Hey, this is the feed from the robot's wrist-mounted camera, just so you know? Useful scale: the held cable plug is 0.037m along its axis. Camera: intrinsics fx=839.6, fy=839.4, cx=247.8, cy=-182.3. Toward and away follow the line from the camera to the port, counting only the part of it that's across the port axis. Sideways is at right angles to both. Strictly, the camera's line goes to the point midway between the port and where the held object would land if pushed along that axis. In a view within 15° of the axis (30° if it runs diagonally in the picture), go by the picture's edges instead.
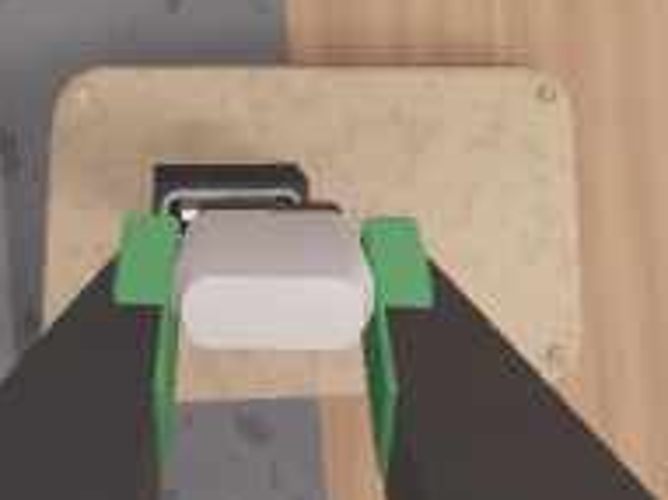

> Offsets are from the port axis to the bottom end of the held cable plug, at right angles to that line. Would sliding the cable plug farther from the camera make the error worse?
No

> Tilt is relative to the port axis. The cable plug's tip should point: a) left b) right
a

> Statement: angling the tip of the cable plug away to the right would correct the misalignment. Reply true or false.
false

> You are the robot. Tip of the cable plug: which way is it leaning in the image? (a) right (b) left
a

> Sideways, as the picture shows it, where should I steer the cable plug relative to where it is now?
Further left

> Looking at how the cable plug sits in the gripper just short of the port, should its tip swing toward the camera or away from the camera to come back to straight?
Its tip should swing 5° toward the camera.

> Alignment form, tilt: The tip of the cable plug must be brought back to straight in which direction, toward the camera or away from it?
The tip must be brought back 5° toward the camera.

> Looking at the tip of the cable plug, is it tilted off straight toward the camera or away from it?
Away
